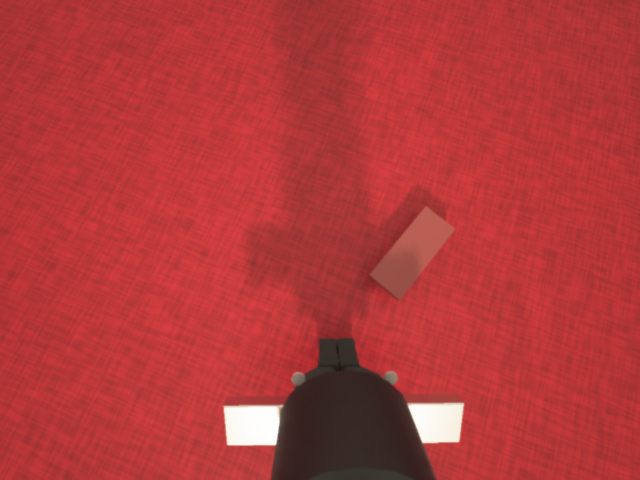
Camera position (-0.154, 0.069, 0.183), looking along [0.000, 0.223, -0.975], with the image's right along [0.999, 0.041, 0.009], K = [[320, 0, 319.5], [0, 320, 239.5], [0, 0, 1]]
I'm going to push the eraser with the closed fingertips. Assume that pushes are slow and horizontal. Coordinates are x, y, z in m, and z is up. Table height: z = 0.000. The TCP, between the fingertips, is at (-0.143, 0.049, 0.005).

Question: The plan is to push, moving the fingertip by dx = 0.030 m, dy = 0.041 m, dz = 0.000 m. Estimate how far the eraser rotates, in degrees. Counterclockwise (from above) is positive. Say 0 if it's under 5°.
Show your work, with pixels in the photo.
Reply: The push goes from (336, 352) to (392, 276).
In the photo, it goes mostly up.
The center of mass is at (410, 253).
The push's line passes through the center of mass.
Pushing up, through the center of mass, slides it with almost no turn.
Answer: 0

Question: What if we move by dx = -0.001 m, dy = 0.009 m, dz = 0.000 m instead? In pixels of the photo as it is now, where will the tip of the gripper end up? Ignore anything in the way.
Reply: (334, 334)
